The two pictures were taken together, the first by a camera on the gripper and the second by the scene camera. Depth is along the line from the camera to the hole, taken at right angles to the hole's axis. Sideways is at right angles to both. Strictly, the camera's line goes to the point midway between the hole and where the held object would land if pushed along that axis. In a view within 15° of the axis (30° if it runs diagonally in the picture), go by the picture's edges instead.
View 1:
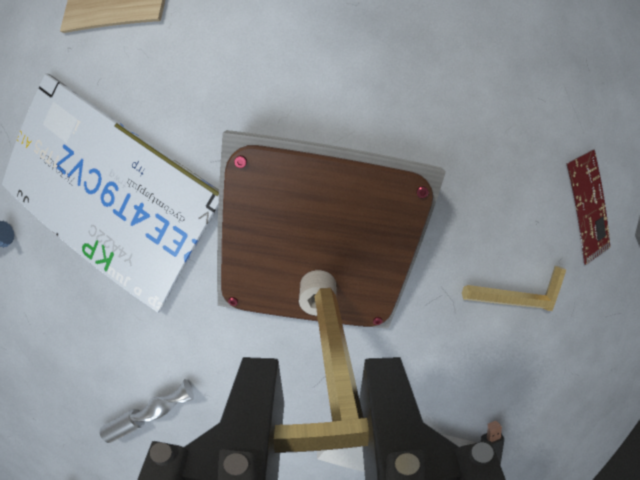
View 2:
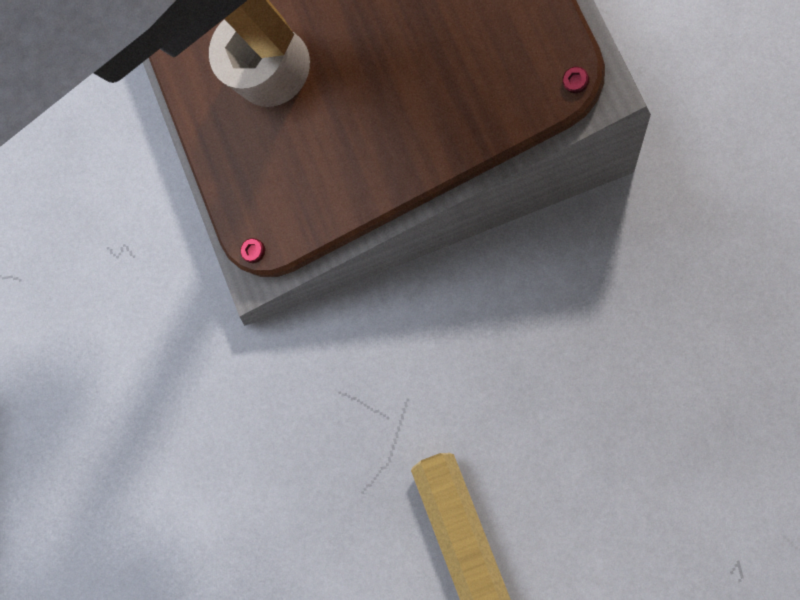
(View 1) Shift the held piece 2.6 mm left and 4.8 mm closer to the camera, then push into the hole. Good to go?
No. That move goes the wrong way. Tilt the held piece's tail end 5.4° left and 5.0° farther from the camera, pivoting on its leading end. Turn it 9.9° clockwise, as seen from its tail end. Shift the held piece 2.6 mm left and 4.8 mm farther from the camera. Then guide it straight in.
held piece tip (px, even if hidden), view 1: (325, 294)
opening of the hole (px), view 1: (318, 301)
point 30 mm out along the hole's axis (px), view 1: (317, 365)
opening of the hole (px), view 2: (247, 47)
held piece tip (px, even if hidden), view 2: (272, 38)
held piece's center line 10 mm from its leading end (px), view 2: (254, 17)
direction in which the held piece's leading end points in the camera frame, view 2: [0.21, 0.15, 0.97]
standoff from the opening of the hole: 1.6 mm
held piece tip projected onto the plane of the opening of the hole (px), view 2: (276, 41)
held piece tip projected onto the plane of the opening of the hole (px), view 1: (325, 291)
